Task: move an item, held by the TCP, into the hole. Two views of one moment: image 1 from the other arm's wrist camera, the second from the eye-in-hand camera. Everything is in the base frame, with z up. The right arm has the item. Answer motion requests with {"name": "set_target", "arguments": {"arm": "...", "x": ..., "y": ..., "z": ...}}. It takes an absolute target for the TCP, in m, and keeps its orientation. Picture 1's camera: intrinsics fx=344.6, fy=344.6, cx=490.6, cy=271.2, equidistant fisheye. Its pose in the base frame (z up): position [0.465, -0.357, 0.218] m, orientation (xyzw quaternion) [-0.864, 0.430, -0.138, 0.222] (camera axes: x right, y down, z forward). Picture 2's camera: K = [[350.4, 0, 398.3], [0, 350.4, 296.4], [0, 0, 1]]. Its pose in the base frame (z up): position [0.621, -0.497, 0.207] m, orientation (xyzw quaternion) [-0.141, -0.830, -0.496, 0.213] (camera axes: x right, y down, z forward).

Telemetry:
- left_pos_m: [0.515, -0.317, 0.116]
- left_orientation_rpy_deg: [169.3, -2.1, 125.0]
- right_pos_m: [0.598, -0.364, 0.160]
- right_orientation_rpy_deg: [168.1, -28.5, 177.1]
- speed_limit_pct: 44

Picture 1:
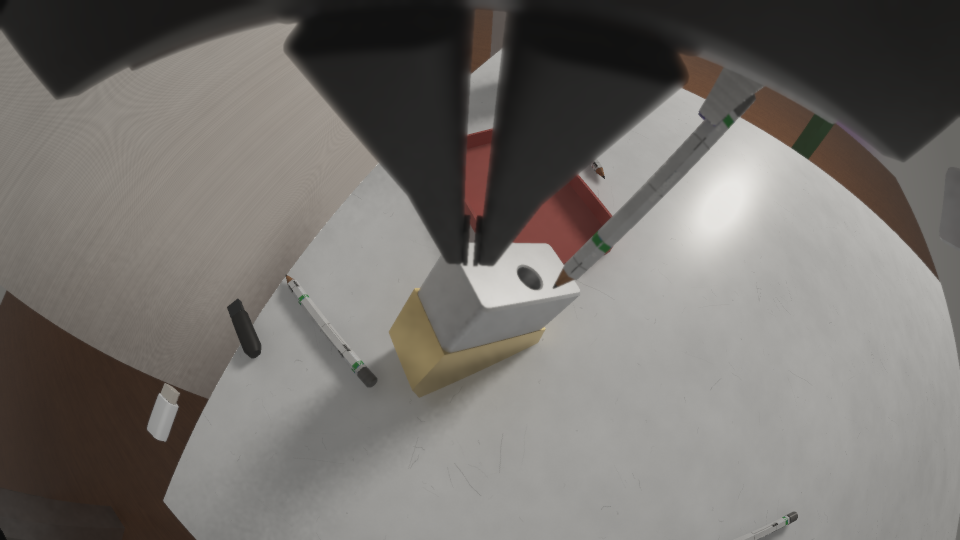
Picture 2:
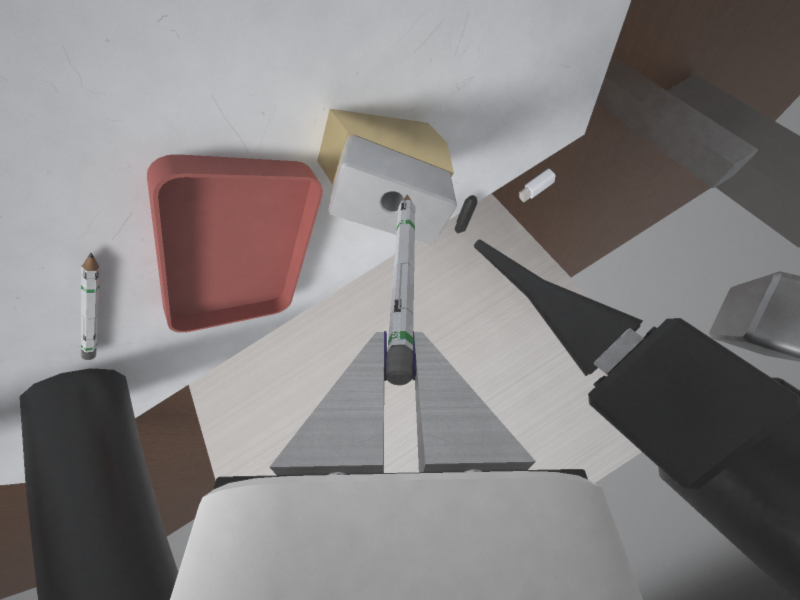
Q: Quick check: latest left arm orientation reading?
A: [169.3, -2.1, 125.0]
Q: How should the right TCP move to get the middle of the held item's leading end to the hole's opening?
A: {"name": "set_target", "arguments": {"arm": "right", "x": 0.602, "y": -0.350, "z": 0.149}}
